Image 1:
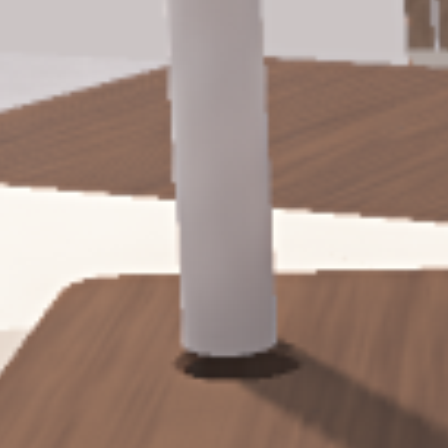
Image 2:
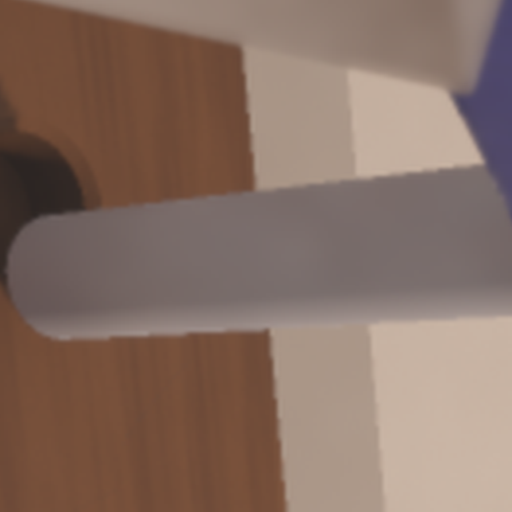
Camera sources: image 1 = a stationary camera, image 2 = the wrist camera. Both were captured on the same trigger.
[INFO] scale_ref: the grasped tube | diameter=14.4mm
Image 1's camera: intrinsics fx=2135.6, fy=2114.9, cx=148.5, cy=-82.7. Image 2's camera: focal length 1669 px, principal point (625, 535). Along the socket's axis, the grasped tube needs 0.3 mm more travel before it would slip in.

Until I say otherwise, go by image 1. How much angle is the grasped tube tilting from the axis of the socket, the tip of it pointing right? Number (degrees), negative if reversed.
-1

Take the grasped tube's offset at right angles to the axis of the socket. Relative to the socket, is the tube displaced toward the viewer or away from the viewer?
Away from the viewer

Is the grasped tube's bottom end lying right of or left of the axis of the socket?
left

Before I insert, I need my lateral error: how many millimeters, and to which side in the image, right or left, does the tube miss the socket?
2 mm, left

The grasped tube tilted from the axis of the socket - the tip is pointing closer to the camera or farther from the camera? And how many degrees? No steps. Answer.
farther, 1°
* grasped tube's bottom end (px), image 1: (230, 341)
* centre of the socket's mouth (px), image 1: (241, 359)
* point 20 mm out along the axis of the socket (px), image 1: (233, 228)
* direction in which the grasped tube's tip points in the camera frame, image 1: [0.05, 0.99, 0.11]
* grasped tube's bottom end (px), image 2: (60, 277)
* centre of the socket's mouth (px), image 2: (31, 205)
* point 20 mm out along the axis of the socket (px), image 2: (146, 193)
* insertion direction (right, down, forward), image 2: [-0.83, -0.04, 0.56]
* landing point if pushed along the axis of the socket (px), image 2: (59, 277)
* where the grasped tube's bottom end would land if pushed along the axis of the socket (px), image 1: (230, 343)

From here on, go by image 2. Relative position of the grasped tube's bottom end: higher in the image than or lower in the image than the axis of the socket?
lower

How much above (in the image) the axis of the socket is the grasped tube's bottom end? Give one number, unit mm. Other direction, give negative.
-8
